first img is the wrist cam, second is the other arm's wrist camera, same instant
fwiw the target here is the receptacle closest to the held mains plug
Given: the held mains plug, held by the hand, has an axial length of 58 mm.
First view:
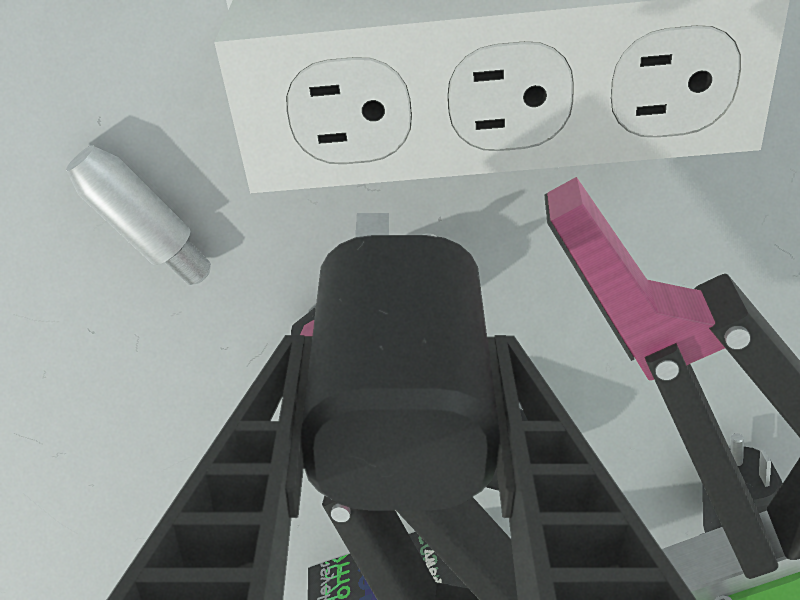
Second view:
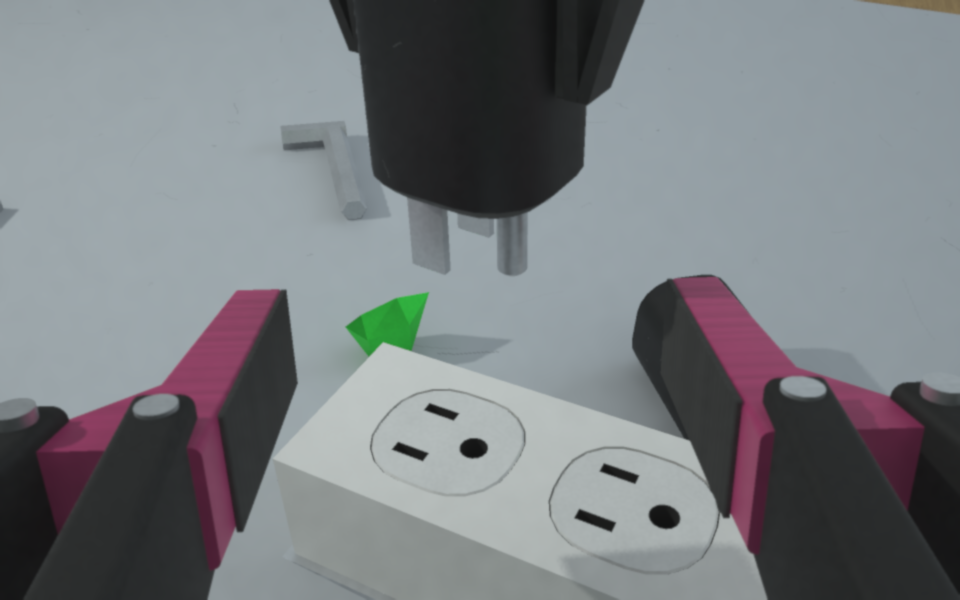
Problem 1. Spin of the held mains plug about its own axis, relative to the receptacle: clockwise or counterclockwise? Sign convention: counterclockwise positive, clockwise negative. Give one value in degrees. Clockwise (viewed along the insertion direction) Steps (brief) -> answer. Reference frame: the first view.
Across its tip, its midline runs from (358, 241) to (439, 241)
Matched to the receptacle, that would run from (358, 245) to (439, 238)
So it's rolled about 6° clockwise
Answer: -6
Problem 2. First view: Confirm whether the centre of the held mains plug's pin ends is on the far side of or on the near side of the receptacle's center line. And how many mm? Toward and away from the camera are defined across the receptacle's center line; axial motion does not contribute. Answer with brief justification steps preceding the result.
The first view: tip at (398, 241), receptacle at (349, 113)
The second view: tip at (480, 259), receptacle at (448, 438)
Let g be the gap along the axis, d the offset away from the first view's camera, and s the offset to the right in the first view
s ≈ 12.1 mm
In the first view it looks 24.1 mm out along the axis: 0.44 g + 0.9 d - 0.06 s = 24.1
In the second view it looks 28.0 mm out along the axis: 0.71 g - 0.54 d - 0.46 s = 28.0
Solving: g = 49.8 mm, d = 3.3 mm
Answer: 3.3 mm to the far side
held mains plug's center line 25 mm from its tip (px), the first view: (399, 321)
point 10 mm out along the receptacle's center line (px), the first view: (347, 132)
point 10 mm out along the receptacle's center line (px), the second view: (445, 402)
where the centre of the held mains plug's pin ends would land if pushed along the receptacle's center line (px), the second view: (487, 474)
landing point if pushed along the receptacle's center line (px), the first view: (398, 127)
